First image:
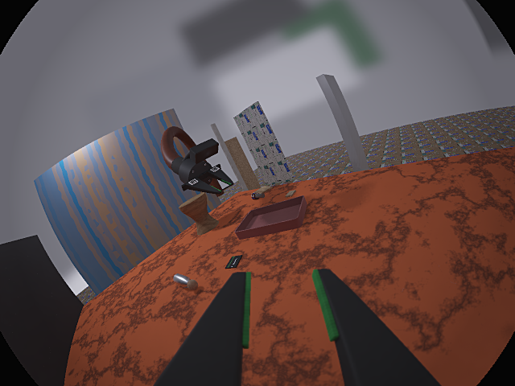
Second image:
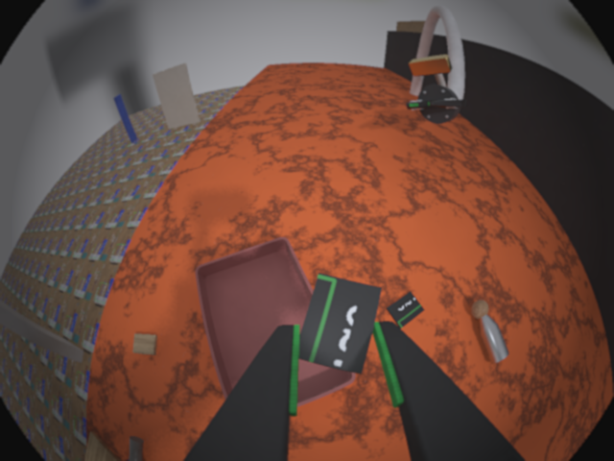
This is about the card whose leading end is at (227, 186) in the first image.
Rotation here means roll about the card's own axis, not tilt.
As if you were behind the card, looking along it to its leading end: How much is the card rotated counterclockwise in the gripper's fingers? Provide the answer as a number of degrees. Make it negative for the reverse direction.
4
